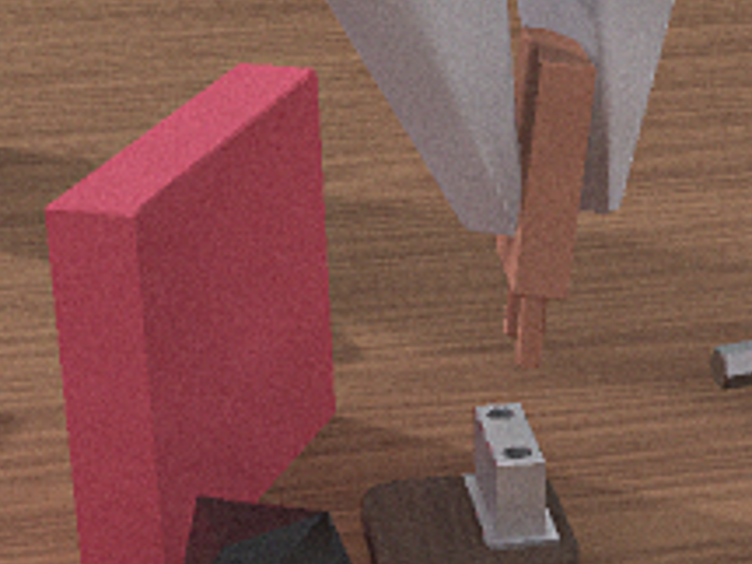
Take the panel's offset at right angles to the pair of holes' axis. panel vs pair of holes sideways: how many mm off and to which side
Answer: 2.7 mm, right
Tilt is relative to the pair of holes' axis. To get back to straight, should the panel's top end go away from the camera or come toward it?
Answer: Toward
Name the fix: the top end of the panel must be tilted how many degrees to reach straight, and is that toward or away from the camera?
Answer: 5 degrees toward the camera
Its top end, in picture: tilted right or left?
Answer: right
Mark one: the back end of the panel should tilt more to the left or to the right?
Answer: left
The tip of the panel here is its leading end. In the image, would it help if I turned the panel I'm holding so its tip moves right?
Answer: Yes
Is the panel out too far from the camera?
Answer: No
